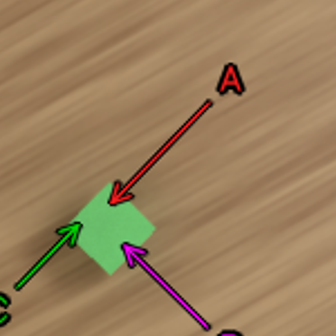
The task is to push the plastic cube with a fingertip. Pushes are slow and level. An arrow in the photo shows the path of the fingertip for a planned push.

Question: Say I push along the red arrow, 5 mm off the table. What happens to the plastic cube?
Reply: It slides, and turns counterclockwise by about 20° (seen from above).
